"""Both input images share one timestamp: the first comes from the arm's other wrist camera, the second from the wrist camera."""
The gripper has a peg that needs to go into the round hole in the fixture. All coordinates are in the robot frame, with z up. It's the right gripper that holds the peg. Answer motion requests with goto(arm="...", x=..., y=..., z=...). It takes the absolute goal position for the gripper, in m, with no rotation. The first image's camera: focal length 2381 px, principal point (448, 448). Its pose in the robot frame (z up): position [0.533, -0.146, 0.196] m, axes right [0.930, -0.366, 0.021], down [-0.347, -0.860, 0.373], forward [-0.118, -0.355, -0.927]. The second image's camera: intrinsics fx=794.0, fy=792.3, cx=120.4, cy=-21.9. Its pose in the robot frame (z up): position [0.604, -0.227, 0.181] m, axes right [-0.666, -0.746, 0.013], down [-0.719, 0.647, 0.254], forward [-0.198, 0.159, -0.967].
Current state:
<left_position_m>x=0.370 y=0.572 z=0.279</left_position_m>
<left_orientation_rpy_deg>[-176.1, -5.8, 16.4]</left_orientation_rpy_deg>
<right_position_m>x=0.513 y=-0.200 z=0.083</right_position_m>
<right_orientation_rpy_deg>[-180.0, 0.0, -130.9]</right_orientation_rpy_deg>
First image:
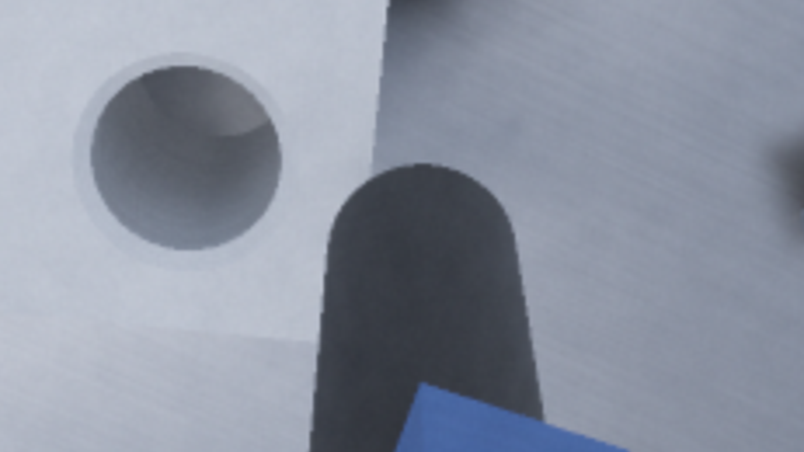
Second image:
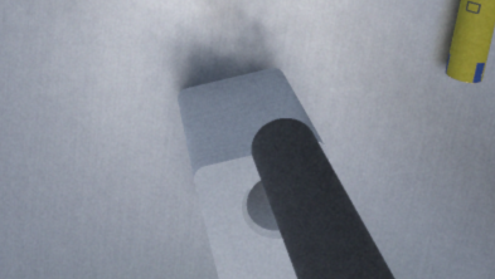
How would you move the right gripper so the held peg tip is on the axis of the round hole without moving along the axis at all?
goto(arm="right", x=0.497, y=-0.188, z=0.083)
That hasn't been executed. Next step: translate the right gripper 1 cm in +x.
goto(arm="right", x=0.523, y=-0.200, z=0.083)
